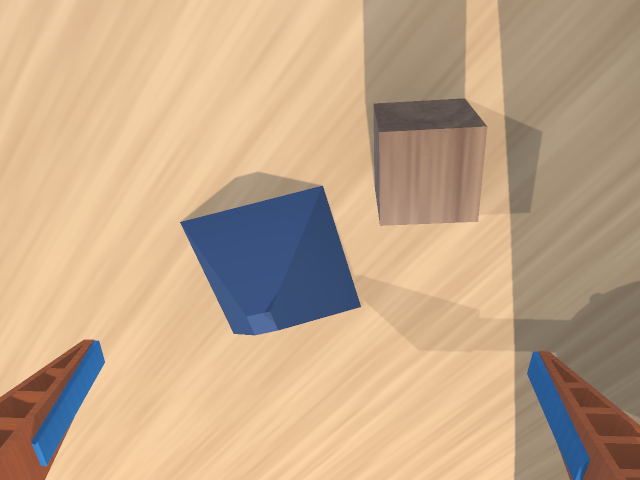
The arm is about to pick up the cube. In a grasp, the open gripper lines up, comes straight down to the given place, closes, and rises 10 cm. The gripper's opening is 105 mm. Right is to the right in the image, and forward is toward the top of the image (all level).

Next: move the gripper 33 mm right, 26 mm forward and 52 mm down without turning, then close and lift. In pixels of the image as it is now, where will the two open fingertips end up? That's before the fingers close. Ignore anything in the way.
(258, 174) and (602, 180)

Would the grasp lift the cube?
Yes
